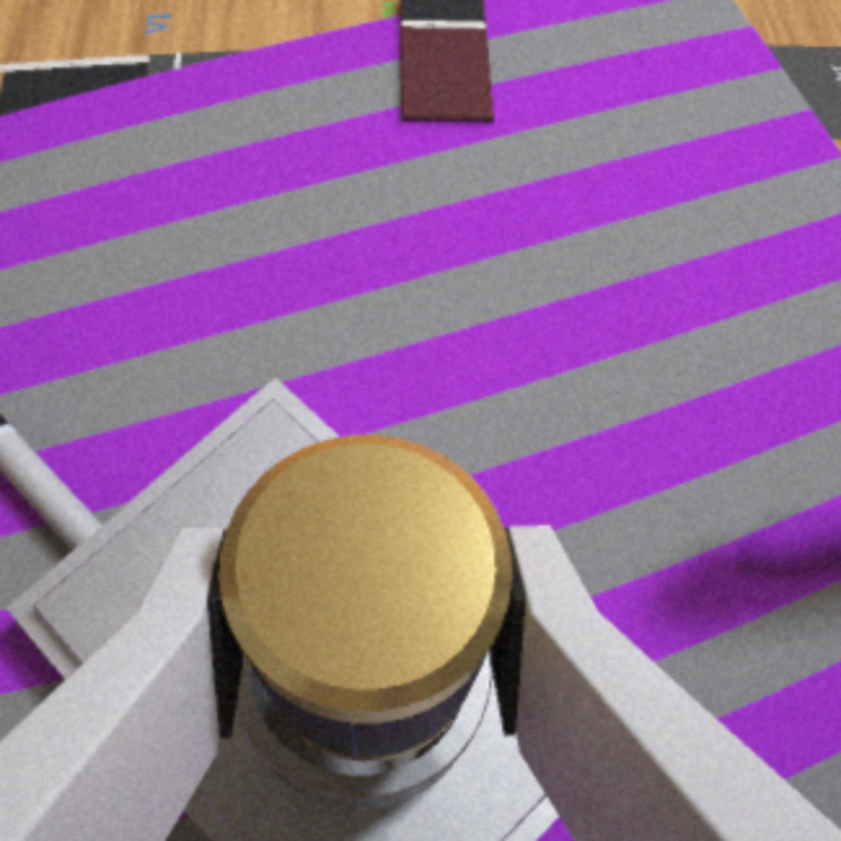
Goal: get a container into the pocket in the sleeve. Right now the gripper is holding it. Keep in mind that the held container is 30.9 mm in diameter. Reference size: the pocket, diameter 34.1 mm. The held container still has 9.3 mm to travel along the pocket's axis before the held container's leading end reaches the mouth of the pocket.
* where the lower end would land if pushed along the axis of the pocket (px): (368, 672)
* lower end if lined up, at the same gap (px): (358, 656)
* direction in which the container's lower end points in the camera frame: [0.00, 0.54, 0.84]
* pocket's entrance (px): (359, 668)
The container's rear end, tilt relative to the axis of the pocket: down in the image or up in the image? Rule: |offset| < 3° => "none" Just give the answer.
none
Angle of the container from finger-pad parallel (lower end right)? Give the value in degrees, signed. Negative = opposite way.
0.3
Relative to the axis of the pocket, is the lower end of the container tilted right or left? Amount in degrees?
0.3° right
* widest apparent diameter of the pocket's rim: 218 px
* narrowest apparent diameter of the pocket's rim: 208 px
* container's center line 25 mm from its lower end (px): (367, 622)
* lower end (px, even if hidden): (368, 661)
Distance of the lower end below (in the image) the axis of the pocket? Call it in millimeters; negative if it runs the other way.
0.7
